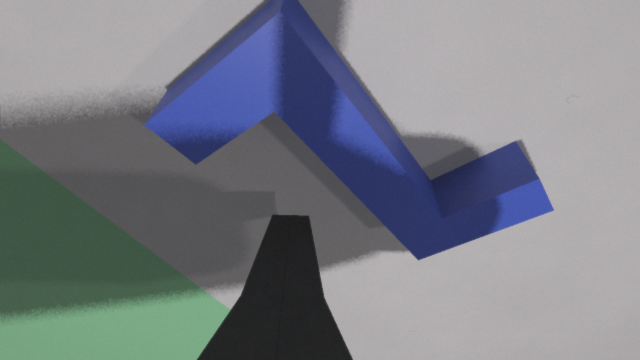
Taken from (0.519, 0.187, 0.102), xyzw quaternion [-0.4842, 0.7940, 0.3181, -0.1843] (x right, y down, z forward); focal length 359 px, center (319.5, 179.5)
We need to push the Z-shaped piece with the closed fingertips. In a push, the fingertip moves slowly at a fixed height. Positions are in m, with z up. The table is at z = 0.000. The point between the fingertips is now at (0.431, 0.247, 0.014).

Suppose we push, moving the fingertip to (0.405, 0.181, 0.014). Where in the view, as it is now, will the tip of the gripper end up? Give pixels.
(483, 213)

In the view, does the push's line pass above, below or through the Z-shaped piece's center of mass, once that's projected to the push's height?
Below it

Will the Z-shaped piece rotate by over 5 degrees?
Yes

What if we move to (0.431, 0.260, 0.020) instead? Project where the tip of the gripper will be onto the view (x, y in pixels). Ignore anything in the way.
(261, 247)
